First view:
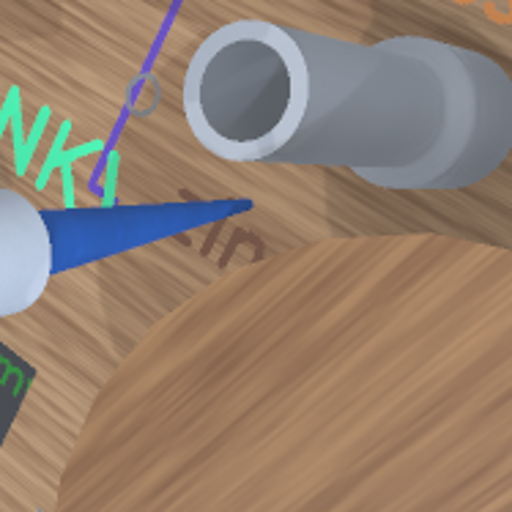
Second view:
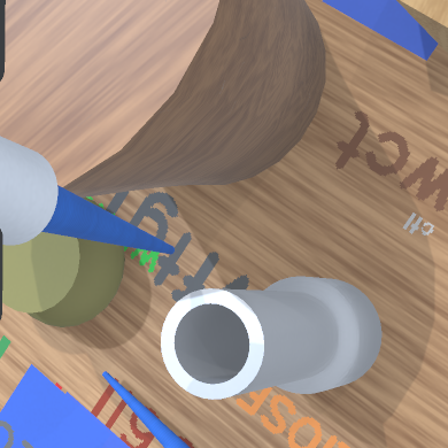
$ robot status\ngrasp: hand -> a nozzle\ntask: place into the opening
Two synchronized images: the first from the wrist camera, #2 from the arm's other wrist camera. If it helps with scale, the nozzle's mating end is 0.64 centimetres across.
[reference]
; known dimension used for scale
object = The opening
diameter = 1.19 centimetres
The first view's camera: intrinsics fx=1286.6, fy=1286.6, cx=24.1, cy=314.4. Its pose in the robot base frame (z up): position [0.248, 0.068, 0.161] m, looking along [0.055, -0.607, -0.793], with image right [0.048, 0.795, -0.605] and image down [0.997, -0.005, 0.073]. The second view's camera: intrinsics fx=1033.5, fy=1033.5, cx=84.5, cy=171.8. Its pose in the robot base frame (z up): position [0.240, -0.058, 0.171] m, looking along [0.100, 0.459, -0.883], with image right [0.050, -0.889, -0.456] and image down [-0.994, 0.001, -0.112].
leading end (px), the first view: x=248, y=204
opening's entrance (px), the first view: x=244, y=90
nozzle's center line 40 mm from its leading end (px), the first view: x=35, y=244
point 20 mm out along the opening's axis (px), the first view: x=155, y=78
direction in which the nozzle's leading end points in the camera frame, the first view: [0.60, -0.16, 0.78]
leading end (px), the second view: x=170, y=249
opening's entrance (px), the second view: x=211, y=343
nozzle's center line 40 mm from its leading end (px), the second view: x=37, y=204
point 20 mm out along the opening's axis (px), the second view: x=158, y=348
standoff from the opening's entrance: 7.8 mm
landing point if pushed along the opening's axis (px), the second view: x=189, y=252
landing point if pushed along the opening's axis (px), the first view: x=279, y=203
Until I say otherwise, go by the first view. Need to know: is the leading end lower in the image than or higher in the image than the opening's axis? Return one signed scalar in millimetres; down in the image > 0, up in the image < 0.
12.8
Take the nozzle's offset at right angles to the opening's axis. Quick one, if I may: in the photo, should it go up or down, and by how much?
Up, 12.8 mm
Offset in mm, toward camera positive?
5.9 mm
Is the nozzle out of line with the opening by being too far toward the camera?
Yes
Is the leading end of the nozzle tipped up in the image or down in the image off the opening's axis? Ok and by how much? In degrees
up, 5°
